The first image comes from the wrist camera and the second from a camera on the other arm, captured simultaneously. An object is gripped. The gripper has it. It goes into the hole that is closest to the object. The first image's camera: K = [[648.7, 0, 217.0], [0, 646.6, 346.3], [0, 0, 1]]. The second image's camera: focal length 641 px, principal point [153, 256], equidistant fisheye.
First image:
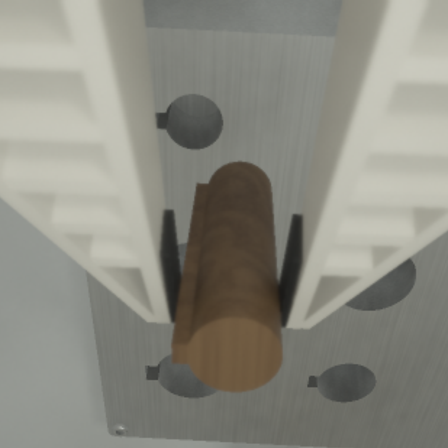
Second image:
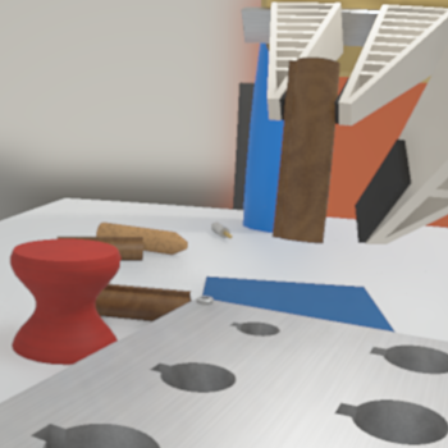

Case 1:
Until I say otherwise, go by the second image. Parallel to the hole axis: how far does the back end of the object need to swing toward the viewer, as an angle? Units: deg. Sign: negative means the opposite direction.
7
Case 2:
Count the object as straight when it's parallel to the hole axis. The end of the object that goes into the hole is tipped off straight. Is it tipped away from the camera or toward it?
toward
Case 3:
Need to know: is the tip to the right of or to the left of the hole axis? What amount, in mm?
13 mm right
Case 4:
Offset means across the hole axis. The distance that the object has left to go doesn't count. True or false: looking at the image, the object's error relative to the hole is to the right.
True
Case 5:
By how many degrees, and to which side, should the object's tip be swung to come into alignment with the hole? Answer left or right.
2 degrees, right
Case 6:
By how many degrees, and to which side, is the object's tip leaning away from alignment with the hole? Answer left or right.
2 degrees, left
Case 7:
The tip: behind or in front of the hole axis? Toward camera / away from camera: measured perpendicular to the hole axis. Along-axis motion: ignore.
In front
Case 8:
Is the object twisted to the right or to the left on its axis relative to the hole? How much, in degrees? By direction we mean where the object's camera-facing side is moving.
1 degree right
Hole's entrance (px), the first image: [193, 122]
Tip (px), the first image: [239, 192]
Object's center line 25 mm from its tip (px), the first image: [238, 243]
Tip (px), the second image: [301, 240]
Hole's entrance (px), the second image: [258, 328]
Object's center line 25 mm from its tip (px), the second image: [309, 168]
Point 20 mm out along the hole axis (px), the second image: [262, 275]
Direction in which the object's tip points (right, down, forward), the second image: [-0.10, 0.99, 0.10]
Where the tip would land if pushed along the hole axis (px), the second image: [292, 335]
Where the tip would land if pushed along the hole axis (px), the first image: [241, 125]
